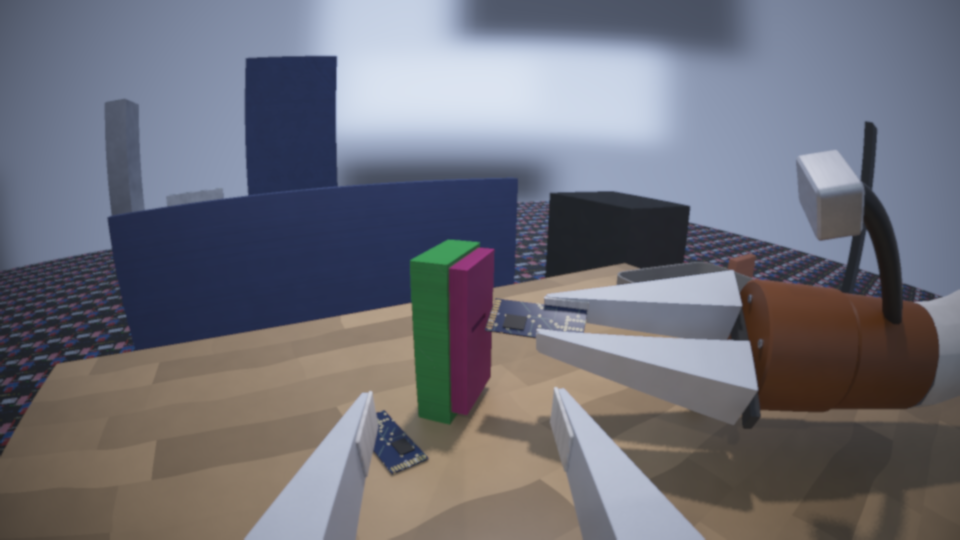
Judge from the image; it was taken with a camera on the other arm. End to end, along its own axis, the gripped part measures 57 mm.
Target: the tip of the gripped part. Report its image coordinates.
(490, 314)

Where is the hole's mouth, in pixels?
(478, 322)

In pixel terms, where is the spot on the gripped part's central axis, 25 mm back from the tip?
(531, 319)

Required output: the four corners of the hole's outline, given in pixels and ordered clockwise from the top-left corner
(485, 312), (485, 317), (471, 333), (471, 328)

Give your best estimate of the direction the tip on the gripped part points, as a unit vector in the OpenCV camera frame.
[-0.95, -0.11, 0.28]

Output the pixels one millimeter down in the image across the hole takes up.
1.6

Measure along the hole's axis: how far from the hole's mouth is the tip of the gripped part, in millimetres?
6.6 mm

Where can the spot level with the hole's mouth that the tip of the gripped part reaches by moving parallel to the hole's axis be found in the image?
(480, 312)

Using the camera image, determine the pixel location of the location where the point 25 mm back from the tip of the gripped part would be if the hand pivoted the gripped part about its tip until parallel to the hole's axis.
(531, 319)

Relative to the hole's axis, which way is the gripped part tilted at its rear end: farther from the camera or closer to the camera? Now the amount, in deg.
0 degrees

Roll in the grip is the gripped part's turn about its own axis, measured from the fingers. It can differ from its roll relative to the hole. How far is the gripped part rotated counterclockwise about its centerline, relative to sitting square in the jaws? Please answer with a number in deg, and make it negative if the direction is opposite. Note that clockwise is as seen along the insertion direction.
7

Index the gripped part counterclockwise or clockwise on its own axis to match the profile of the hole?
clockwise
